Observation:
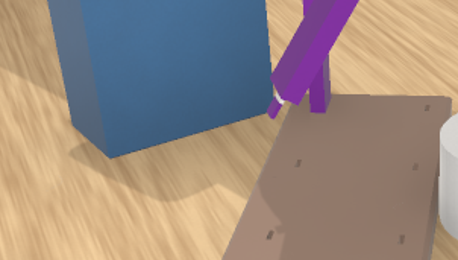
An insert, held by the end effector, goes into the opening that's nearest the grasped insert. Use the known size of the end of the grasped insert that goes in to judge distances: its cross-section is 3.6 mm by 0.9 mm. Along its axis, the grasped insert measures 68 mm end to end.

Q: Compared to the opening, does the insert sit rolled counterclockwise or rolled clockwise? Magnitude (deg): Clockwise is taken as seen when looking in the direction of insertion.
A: Unclear from this view: probably between 12.0° counterclockwise and 53.0° counterclockwise. I'd look again from closer, or from another side.
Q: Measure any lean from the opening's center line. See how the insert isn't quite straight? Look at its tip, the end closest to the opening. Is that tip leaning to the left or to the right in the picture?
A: Left
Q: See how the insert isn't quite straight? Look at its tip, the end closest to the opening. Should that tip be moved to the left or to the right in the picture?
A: Right
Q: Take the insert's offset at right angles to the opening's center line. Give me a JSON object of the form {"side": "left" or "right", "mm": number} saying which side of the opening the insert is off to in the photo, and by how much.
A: {"side": "right", "mm": 2.4}
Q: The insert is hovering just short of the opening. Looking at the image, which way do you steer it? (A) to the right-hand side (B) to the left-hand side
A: B
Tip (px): (270, 115)
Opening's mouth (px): (270, 235)
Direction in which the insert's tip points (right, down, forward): [-0.52, 0.78, 0.35]
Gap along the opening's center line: 2.83 cm
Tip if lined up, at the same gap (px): (258, 115)
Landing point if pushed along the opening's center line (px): (281, 235)
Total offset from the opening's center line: 0.24 cm
